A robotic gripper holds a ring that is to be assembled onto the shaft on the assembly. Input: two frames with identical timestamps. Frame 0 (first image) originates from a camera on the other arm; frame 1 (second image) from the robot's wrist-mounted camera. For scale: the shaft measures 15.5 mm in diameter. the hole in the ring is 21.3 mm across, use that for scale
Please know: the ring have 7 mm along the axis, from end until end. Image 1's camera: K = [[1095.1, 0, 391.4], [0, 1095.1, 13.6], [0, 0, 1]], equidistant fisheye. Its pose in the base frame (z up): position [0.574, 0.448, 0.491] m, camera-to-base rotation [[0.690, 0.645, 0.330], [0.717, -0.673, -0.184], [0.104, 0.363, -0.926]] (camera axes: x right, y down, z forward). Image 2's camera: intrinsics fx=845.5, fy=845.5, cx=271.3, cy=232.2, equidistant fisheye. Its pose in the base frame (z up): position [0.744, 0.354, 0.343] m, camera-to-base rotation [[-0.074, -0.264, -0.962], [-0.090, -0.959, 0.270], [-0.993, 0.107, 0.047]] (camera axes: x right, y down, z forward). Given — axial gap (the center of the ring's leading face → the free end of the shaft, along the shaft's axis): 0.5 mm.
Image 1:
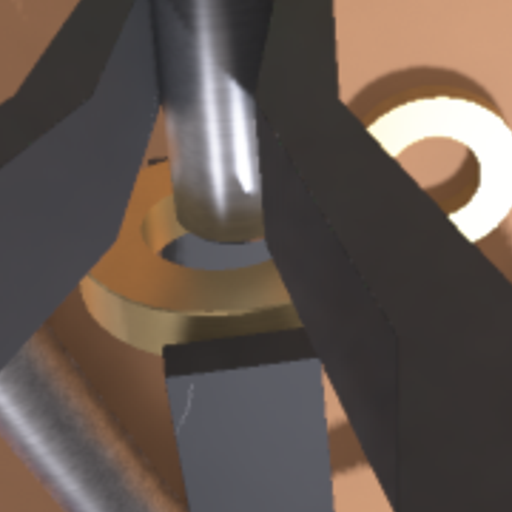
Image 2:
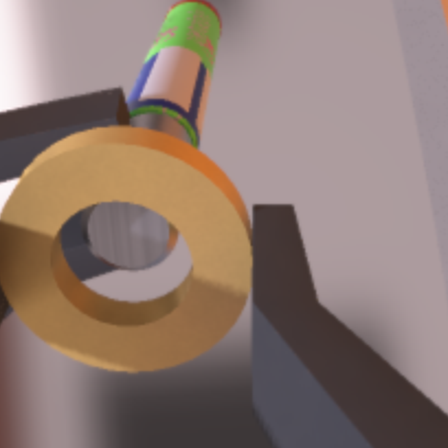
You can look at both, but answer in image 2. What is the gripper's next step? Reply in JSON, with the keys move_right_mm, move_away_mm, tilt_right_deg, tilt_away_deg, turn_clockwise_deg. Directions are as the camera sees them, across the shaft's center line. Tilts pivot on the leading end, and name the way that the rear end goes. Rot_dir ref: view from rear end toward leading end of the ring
{"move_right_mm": -0.4, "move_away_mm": -1.8, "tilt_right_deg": 0, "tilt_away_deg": -1, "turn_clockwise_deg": 0}
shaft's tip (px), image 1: (237, 217)
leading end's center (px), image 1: (223, 222)
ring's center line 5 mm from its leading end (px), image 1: (226, 255)
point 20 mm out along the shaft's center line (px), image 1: (250, 339)
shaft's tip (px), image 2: (128, 231)
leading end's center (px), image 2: (127, 243)
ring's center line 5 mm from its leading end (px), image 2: (122, 259)
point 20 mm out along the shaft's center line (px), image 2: (108, 300)
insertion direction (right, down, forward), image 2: [-0.01, -0.46, 0.89]
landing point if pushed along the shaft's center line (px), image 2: (128, 242)
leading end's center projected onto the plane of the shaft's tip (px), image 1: (223, 219)
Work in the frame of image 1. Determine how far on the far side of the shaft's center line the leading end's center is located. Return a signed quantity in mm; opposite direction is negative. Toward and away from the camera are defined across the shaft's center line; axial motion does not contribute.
-0.2
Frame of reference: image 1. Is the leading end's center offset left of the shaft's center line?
yes
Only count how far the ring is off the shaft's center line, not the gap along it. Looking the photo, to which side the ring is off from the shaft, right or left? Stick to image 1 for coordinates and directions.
Left
